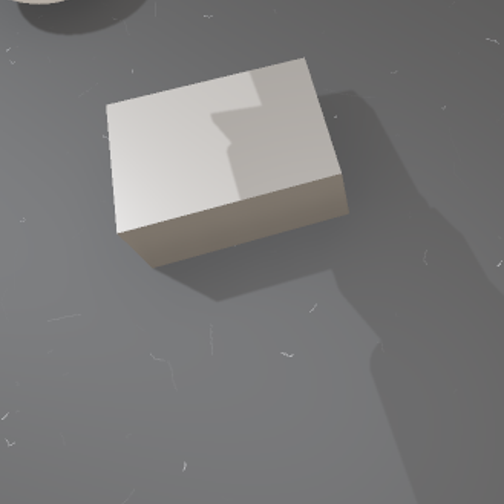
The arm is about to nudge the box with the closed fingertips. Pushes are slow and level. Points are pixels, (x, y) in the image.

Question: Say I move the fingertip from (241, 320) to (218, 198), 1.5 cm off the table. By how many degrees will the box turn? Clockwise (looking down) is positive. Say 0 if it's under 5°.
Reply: 9
